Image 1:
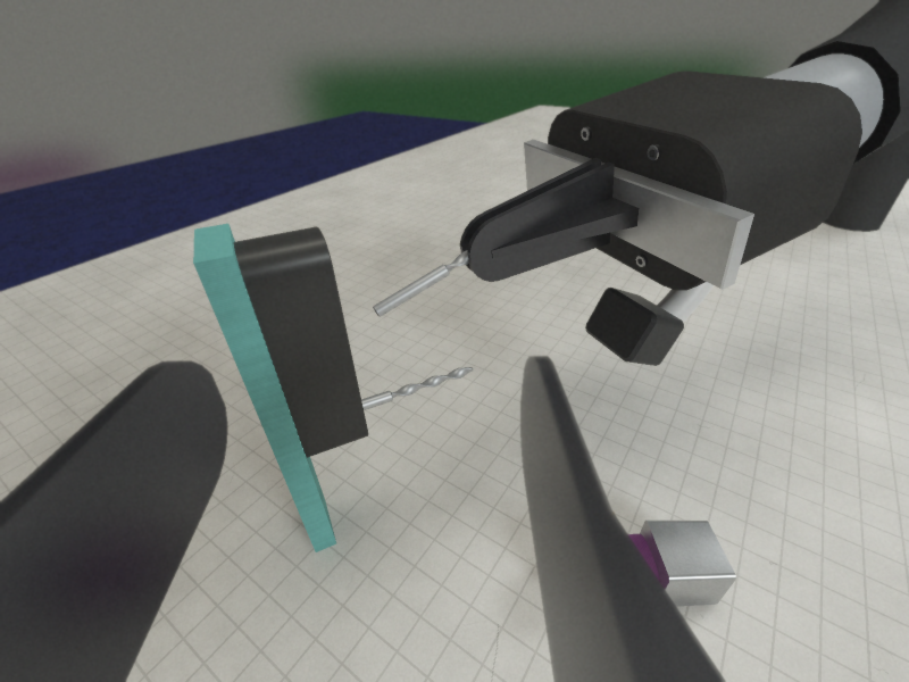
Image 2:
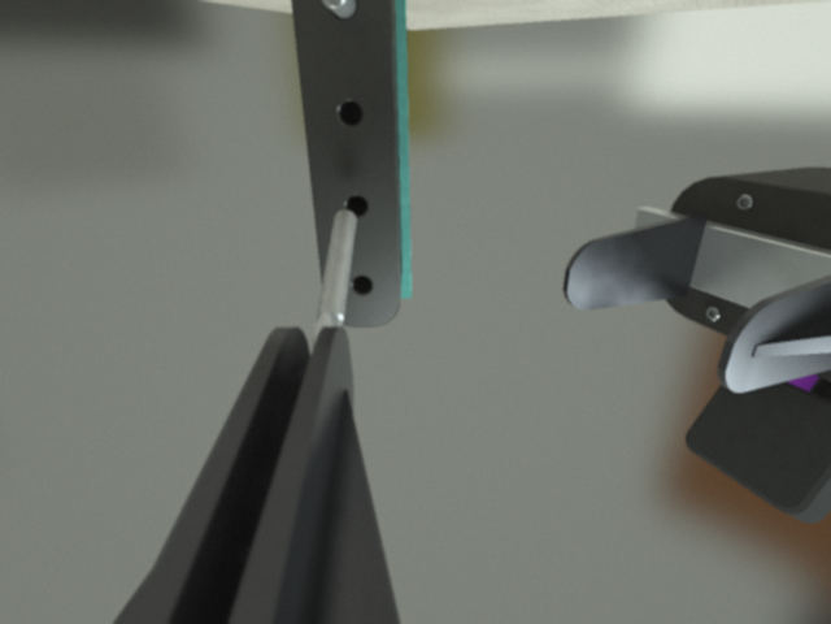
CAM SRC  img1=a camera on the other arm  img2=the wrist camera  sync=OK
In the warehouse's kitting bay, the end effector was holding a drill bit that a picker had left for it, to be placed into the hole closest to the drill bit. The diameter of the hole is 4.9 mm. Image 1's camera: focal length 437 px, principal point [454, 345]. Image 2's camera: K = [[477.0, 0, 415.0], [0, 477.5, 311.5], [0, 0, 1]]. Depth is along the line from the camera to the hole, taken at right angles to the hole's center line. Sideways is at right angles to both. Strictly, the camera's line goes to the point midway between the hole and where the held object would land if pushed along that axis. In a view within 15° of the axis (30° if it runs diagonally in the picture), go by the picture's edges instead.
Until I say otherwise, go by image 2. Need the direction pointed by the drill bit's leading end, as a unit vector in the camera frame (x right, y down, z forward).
[-0.01, -0.72, 0.70]
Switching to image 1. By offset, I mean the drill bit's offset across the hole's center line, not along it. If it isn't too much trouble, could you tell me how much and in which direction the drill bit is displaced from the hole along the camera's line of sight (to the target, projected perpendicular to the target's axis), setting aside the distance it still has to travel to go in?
1 mm away from the camera
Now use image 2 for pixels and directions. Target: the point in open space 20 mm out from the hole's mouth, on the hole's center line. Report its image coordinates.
[345, 231]
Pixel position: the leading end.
[345, 218]
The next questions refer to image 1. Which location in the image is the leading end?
[375, 312]
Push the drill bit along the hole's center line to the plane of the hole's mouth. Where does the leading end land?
[340, 321]
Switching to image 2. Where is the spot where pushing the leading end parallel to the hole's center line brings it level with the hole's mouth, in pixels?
[352, 204]
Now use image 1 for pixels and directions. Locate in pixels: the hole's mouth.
[341, 321]
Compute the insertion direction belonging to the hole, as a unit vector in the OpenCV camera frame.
[-0.90, 0.28, -0.32]
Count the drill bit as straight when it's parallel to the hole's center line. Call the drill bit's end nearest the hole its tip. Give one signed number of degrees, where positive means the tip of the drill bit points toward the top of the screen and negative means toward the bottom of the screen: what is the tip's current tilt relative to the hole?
-16
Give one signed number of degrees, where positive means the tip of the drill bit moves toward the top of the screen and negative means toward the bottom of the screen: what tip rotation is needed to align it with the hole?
16
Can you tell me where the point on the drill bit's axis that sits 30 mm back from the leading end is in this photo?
[449, 267]
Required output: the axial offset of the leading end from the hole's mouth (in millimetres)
12 mm
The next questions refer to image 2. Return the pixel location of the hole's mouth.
[356, 206]
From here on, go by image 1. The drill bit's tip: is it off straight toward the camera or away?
Away, by 11°.
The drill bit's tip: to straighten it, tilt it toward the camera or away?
Toward, by 11°.
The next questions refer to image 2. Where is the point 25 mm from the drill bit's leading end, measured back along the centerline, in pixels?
[332, 304]
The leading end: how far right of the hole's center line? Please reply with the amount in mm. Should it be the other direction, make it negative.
-1
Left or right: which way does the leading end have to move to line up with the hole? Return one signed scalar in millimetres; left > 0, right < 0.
-1
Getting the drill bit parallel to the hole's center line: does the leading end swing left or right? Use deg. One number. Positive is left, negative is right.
-9
